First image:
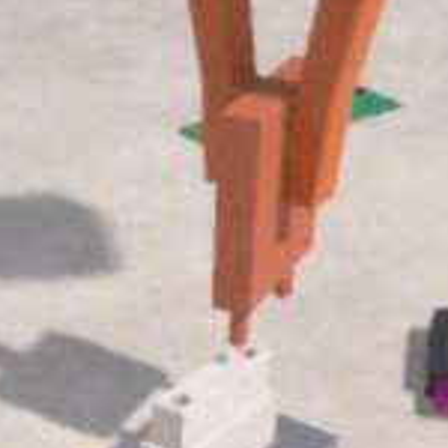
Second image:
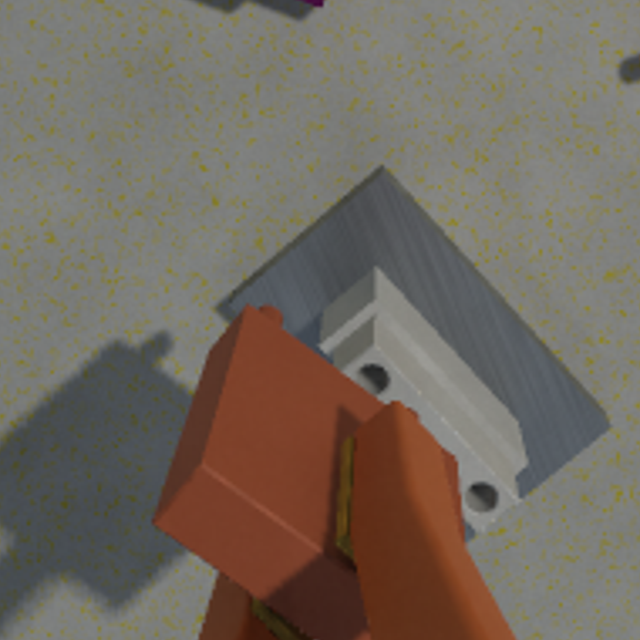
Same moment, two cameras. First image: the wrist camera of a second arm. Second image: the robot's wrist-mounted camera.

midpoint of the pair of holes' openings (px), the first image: (213, 374)
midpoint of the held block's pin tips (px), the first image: (260, 318)
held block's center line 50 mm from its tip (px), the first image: (275, 114)
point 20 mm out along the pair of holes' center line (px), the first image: (218, 300)
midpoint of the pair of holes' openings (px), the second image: (426, 440)
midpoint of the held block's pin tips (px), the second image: (337, 368)
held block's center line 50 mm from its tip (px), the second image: (318, 560)
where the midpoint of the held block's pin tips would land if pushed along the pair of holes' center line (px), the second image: (338, 353)
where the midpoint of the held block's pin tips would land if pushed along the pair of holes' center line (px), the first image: (258, 338)

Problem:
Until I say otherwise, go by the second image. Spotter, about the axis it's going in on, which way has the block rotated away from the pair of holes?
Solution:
Counterclockwise

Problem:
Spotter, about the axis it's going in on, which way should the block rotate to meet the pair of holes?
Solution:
Clockwise

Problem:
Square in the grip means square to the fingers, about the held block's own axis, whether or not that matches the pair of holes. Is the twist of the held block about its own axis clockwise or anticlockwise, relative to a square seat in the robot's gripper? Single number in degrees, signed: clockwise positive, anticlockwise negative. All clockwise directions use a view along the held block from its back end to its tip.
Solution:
-10.7

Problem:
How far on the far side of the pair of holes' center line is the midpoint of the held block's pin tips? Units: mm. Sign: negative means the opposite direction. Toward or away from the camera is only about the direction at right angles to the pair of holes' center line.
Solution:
-15

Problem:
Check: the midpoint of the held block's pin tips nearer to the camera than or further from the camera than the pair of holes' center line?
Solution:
nearer

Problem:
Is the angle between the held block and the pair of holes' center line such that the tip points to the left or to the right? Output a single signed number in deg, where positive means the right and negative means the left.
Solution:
+0.4
